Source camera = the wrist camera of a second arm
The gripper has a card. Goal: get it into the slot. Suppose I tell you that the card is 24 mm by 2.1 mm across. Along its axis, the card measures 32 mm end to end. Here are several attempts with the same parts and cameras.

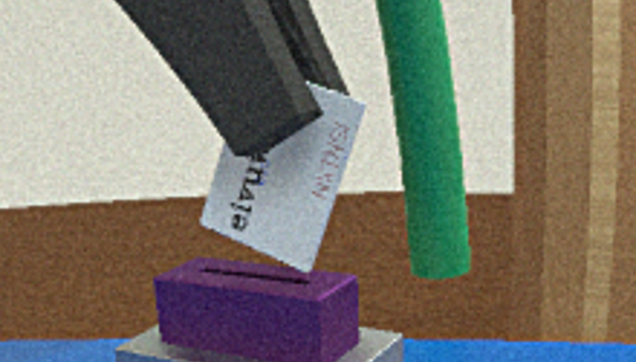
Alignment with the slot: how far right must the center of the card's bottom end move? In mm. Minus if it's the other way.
-1

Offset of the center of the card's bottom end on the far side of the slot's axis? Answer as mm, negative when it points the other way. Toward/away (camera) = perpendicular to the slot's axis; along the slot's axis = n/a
-3

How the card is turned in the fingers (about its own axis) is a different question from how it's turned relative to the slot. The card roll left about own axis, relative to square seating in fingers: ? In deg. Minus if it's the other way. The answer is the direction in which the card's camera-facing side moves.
2

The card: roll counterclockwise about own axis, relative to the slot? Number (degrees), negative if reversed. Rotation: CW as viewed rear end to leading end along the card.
0
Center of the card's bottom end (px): (253, 247)
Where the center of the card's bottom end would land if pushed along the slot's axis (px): (256, 279)

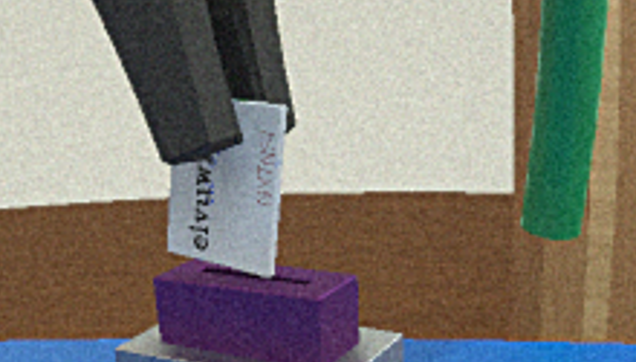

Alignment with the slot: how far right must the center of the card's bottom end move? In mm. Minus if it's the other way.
6

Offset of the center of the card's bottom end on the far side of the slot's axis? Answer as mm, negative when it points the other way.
4

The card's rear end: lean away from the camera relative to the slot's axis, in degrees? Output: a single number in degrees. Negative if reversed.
-1

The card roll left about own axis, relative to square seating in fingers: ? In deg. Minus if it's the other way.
-14

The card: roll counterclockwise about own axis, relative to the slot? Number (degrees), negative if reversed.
-1
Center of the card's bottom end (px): (219, 262)
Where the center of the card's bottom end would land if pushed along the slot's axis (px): (219, 271)

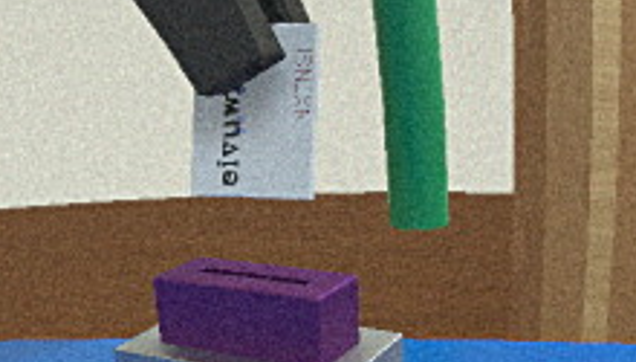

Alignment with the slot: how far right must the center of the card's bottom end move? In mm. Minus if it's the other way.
-1

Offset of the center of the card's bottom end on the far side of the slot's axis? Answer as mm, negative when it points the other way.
-2

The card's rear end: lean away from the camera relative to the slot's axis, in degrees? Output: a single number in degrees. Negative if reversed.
12

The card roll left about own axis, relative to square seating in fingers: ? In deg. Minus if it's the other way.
-8

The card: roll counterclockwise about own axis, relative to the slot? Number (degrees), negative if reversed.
8
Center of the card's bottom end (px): (250, 197)
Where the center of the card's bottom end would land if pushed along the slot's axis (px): (256, 277)

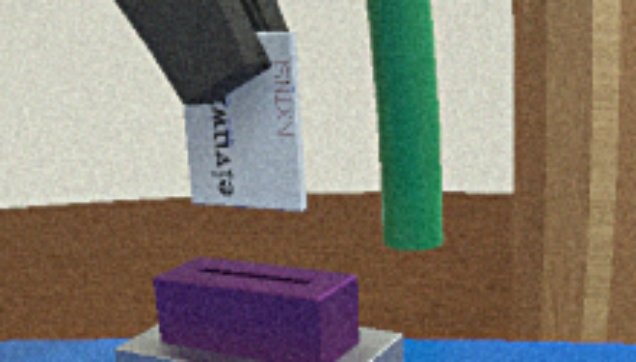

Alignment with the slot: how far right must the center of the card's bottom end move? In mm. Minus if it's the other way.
0

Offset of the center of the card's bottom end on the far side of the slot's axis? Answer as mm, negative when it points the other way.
0

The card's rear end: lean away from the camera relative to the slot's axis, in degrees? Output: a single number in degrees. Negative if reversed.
0

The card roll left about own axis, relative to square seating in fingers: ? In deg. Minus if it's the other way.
0

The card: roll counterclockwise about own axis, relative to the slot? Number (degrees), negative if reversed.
0
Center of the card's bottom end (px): (247, 205)
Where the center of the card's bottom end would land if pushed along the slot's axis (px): (252, 275)

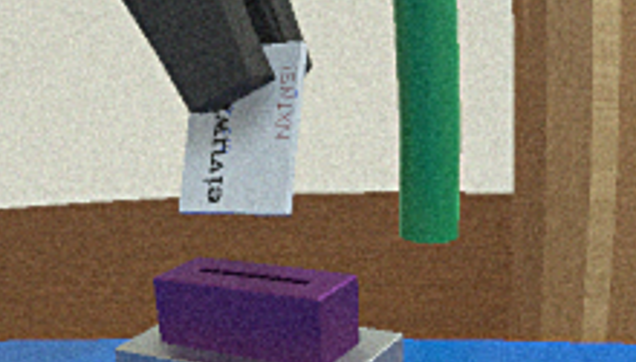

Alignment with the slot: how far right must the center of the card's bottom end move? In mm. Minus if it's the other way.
3

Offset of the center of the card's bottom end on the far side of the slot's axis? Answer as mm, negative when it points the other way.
-2

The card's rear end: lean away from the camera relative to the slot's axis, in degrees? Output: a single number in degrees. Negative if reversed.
20

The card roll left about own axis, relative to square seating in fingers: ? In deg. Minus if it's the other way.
-1

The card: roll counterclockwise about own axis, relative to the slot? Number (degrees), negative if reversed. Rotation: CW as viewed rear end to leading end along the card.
-2
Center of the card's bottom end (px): (232, 213)
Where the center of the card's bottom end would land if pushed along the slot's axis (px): (237, 279)

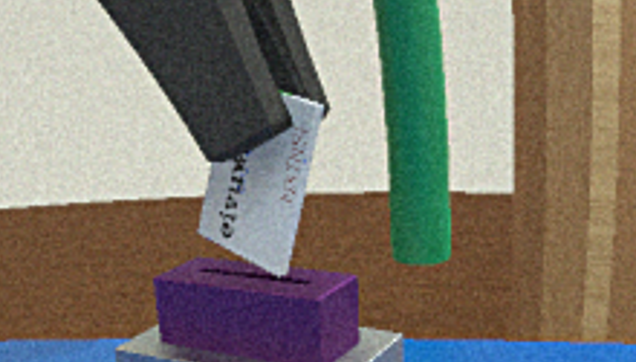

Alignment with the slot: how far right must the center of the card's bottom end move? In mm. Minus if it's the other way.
2

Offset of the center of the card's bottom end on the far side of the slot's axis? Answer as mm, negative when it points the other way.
2

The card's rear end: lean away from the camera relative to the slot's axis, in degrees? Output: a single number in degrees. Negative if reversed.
-2

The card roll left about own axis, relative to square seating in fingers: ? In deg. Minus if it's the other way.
17

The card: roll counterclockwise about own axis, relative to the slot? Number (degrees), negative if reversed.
-16
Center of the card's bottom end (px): (240, 253)
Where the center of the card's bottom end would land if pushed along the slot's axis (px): (241, 273)

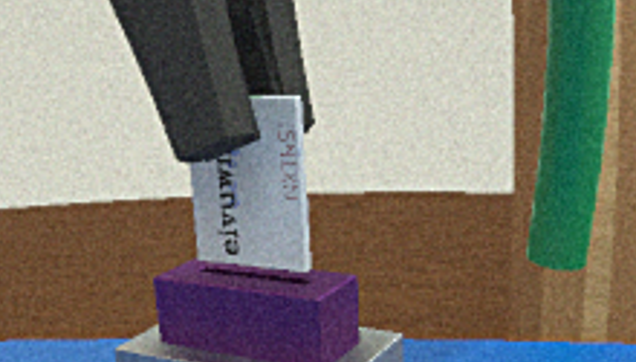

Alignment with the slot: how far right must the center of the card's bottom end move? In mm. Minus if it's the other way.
0

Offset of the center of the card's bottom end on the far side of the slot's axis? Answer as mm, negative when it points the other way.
0

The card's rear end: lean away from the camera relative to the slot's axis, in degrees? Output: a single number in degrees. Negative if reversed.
0

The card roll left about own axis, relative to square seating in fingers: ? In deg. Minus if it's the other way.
-15

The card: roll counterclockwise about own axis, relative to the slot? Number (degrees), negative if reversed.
0
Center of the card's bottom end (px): (252, 264)
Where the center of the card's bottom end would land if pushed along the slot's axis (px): (253, 275)

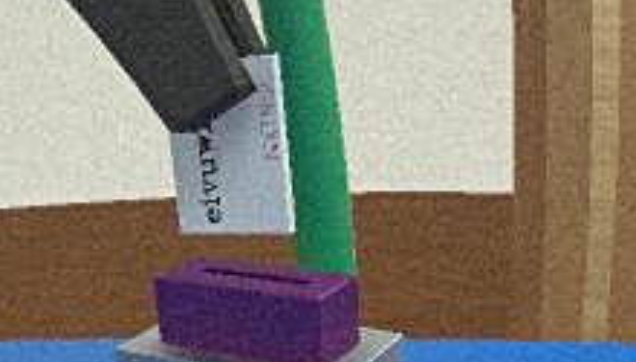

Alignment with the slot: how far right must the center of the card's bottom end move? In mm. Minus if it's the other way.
2

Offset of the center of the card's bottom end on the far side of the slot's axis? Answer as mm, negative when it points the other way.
-1

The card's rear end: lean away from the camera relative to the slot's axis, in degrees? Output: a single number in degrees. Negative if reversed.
4

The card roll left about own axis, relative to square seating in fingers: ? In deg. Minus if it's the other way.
7

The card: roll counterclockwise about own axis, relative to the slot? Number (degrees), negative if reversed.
2
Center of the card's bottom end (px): (236, 232)
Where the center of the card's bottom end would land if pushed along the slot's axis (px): (240, 278)
